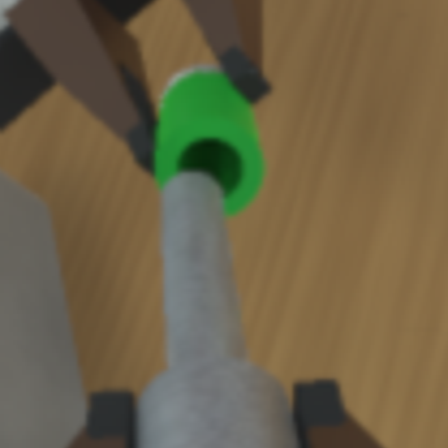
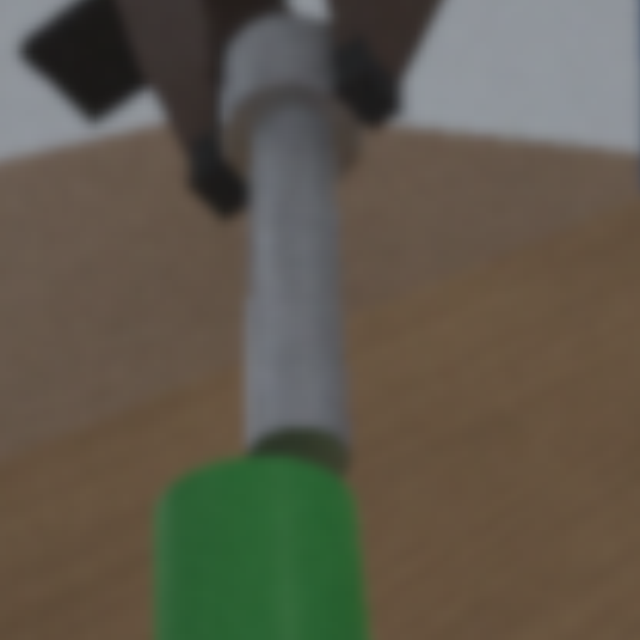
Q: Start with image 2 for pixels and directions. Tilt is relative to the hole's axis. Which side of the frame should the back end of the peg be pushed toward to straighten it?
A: Left
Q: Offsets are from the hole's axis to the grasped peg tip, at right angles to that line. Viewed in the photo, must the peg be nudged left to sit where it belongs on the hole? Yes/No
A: Yes
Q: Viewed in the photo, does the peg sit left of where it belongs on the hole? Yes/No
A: No
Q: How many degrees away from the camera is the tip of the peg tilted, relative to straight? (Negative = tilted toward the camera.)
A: -6°
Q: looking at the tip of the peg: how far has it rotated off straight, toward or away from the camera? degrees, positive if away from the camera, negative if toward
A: -6°
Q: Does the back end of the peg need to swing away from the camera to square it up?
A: No
